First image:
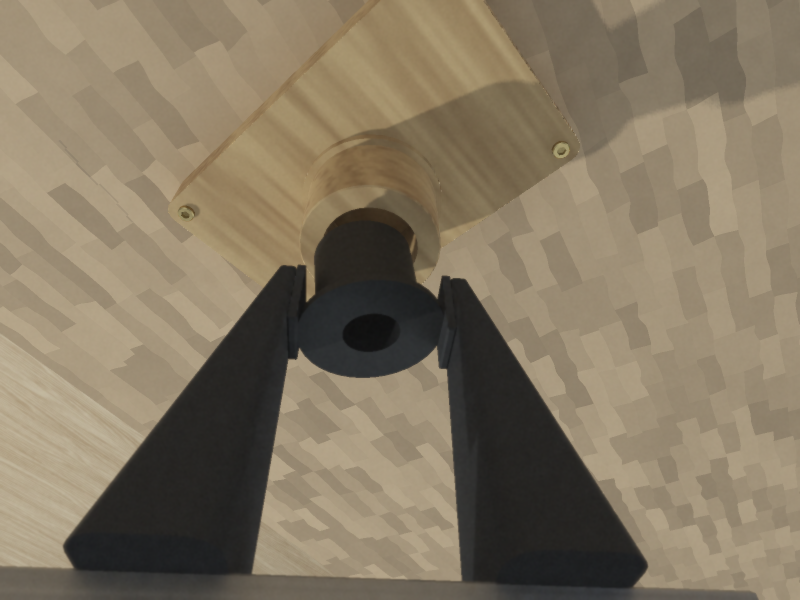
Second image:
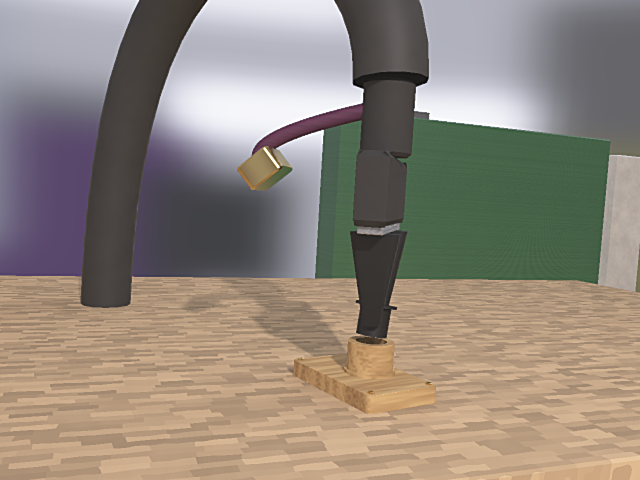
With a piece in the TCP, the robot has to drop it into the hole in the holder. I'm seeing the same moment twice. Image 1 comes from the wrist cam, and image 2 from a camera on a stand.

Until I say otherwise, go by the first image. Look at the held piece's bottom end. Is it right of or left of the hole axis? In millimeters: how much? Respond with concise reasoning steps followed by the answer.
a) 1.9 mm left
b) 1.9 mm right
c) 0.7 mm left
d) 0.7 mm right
Leading end at [362, 258], hole at [370, 248]
Gap along the axis ≈ 5.2 mm
Pushed straight in, it lands at [363, 248]
Its miss has a component of 6.7 px left
Scale that way ≈ 3.57 px/mm
Offset = 6.7 / 3.57 = 1.9 mm
Answer: a

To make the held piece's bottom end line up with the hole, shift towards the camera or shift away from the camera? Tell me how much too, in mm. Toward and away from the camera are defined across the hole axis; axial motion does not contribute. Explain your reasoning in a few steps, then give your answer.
The first image: leading end at [362, 258], hole at [370, 248]
The second image: leading end at [371, 335], hole at [371, 340]
Let g be the gap along the axis, d the offset away from the first image's camera, and s the offset to the right in the first image
s ≈ -1.9 mm
In the first image it looks 2.8 mm out along the axis: 0.58 g + 0.82 d + 0.01 s = 2.8
In the second image it looks 4.6 mm out along the axis: 0.98 g - 0.03 d + 0.22 s = 4.6
Solving: g = 5.1 mm, d = -0.2 mm
Answer: Away, 0.2 mm

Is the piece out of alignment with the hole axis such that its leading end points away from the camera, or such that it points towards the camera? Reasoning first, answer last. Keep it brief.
If it were straight, the piece would be seen about 36° from end-on
It's seen about 42° from end-on
Its back end leans 42 - 36 = 6° away from the camera, so its leading end points towards the camera
Answer: Towards

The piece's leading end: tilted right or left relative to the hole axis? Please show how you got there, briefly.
Leading end at [362, 258]
20 mm back along its center line: [369, 312]
If it were straight, that would be at [359, 307]
The difference has a component of 9.8 px right
At about 4.05 px/mm, that's 9.8 / 4.05 = 2.4 mm
Its back end leans asin(2.4 / 20) = 7° that way, so its leading end points left
Answer: Left
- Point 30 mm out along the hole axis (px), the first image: [366, 321]
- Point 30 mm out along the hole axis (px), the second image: [373, 305]
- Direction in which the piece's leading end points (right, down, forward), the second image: [-0.17, 0.98, -0.03]
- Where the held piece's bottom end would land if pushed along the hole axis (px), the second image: [370, 341]
